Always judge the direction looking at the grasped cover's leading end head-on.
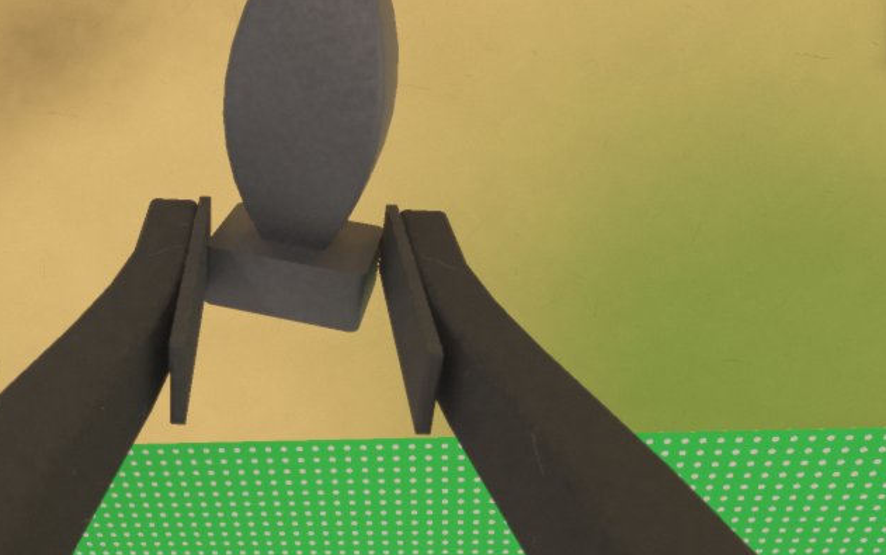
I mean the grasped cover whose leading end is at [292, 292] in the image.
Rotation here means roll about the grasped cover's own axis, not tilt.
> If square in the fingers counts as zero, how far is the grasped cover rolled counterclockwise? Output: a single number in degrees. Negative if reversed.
15

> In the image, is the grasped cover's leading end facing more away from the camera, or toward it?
away
